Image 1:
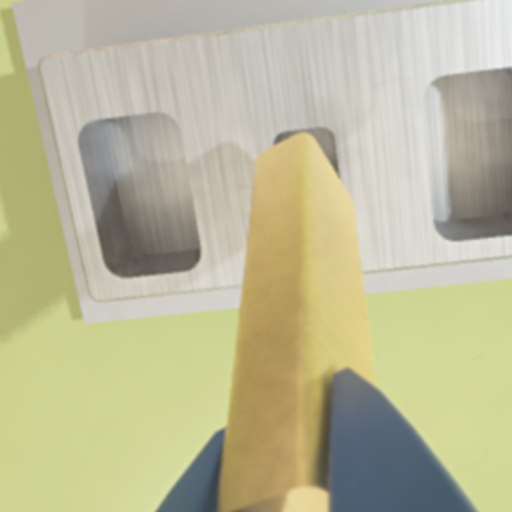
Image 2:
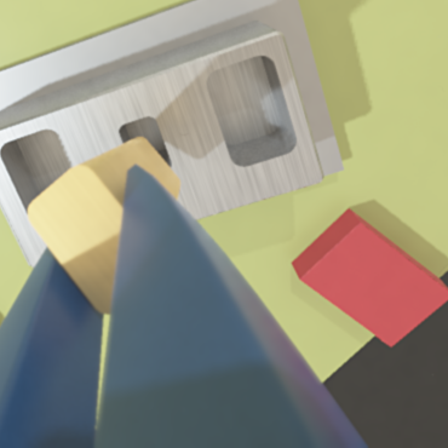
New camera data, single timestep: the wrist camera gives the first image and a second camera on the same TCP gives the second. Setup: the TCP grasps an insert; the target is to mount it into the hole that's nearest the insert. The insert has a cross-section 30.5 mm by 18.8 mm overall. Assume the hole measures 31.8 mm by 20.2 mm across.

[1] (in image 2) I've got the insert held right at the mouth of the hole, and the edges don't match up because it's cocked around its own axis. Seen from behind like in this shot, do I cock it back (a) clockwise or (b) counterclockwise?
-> a
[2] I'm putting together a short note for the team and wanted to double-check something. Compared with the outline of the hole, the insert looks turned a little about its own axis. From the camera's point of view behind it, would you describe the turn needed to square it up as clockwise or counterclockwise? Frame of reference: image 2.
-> Clockwise
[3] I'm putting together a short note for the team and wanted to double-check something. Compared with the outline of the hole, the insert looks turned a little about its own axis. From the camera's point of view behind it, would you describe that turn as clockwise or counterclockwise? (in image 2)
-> Counterclockwise
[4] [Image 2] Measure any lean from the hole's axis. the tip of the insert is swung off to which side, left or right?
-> right
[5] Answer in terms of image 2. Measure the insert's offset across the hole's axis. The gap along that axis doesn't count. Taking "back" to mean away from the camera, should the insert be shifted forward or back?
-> forward
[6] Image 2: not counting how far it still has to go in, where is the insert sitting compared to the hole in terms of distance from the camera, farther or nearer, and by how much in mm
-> farther, 2.1 mm
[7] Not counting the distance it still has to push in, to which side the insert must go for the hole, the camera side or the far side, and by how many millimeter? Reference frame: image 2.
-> To the camera side, 2.1 mm.
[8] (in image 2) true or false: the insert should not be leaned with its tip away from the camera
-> true
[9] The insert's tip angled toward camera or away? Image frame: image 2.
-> away
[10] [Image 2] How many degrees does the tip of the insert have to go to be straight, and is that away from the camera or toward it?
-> 19°, toward the camera
